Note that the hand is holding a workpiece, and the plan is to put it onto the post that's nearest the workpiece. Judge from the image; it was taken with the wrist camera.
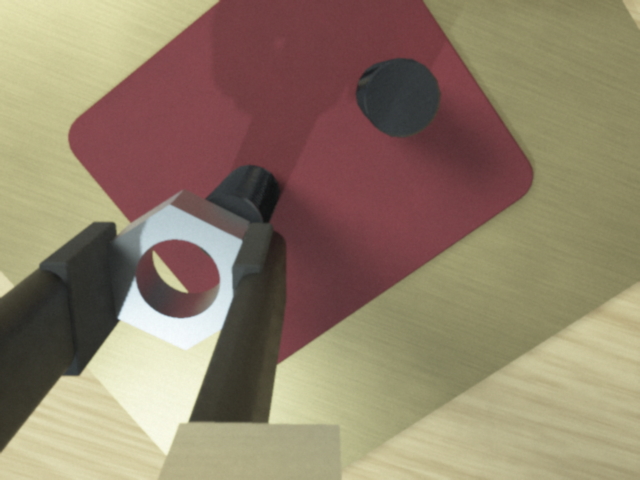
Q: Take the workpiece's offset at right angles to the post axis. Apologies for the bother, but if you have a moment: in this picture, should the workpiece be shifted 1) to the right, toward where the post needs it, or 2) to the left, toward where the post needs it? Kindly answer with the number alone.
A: 1
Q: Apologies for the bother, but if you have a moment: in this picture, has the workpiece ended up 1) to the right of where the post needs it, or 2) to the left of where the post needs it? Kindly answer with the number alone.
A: 2
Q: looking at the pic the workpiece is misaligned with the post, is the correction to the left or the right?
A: to the right
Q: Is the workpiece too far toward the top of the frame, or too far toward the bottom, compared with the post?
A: Too far toward the bottom
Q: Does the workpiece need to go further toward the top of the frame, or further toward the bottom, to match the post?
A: Further toward the top
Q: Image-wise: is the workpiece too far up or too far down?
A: Too far down
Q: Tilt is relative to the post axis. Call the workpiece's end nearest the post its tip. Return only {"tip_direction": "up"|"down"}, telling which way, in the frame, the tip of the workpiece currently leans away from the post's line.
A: {"tip_direction": "up"}
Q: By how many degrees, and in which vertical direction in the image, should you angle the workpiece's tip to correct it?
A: 2.5° down
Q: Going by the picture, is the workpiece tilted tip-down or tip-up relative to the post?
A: tip-up
